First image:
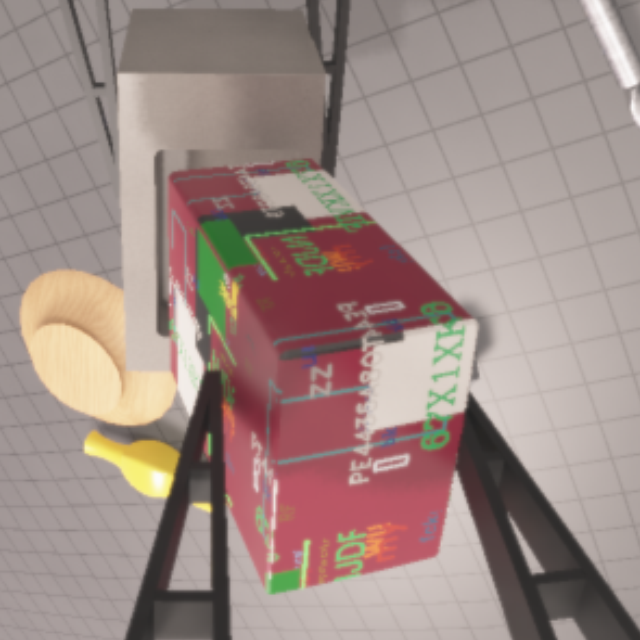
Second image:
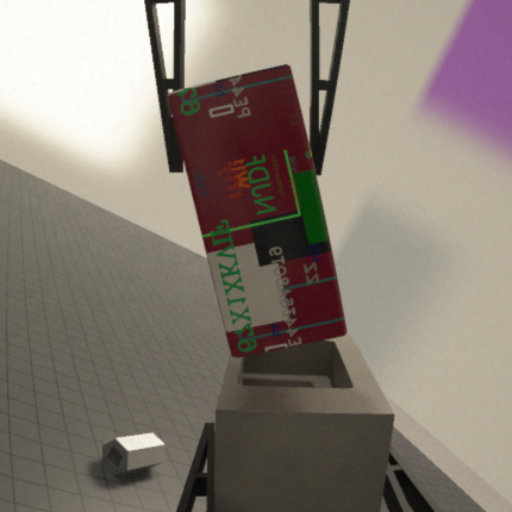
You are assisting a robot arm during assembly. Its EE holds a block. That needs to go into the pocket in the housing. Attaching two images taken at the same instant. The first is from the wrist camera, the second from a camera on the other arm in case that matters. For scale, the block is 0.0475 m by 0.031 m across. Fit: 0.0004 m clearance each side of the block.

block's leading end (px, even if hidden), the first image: [240, 269]
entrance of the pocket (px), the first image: [226, 248]
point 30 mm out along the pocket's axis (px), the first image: [230, 324]
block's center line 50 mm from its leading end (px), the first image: [325, 400]
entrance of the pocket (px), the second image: [292, 360]
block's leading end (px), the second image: [286, 320]
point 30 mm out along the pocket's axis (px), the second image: [297, 264]
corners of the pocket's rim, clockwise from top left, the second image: [245, 338], [334, 340], [354, 388], [236, 385]
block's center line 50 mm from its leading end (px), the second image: [249, 155]
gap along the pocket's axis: 13.1 mm
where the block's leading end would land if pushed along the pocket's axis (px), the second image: [284, 362]
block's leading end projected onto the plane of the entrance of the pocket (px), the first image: [238, 238]
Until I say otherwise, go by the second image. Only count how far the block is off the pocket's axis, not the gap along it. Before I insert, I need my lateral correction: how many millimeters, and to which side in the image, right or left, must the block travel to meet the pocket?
2.4 mm, right
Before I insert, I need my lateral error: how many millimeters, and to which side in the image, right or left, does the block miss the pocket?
2.4 mm, left
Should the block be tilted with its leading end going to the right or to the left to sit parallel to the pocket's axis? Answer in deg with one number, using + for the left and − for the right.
14
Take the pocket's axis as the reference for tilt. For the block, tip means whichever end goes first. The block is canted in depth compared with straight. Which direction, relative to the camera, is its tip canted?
Away from the camera
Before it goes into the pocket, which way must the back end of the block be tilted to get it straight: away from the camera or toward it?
The back end must be tilted 5° away from the camera.
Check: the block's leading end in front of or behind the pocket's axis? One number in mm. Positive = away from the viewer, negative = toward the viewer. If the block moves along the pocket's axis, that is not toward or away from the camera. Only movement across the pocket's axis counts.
-2.7
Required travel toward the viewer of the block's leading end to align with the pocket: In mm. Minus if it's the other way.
-2.7
